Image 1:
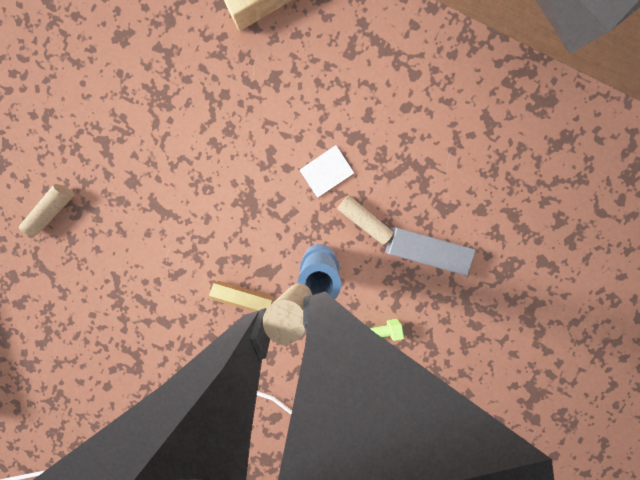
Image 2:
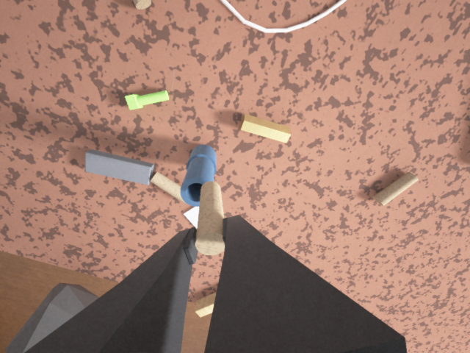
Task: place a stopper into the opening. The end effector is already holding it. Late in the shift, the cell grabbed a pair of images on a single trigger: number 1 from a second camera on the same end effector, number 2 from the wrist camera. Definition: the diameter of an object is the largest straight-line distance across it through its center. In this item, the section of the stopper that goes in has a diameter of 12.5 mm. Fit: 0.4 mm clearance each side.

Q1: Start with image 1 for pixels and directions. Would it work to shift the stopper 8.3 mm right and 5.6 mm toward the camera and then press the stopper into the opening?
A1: No. Tilt the stopper's back end 2.4° right and 5.7° away from the camera, pivoting on its tip. Then make that move, and guide it straight in.

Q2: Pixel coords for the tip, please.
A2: (299, 296)

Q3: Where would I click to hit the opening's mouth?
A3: (319, 284)

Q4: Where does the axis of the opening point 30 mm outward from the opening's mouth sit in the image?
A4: (318, 305)

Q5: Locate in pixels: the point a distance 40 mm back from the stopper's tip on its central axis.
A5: (285, 320)

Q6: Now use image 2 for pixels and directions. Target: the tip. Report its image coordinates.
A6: (210, 189)

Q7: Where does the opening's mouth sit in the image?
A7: (196, 192)

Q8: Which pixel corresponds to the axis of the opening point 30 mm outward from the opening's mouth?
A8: (191, 220)

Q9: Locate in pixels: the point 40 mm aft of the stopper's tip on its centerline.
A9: (211, 240)

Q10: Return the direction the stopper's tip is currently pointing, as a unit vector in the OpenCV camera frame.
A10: [-0.08, -0.47, 0.88]

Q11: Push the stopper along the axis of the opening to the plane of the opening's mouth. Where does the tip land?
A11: (210, 186)

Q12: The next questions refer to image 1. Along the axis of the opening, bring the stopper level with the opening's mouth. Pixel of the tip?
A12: (300, 293)

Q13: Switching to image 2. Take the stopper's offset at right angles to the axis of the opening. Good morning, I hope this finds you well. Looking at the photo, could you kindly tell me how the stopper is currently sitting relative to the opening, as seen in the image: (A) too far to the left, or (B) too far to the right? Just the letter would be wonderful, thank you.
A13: B
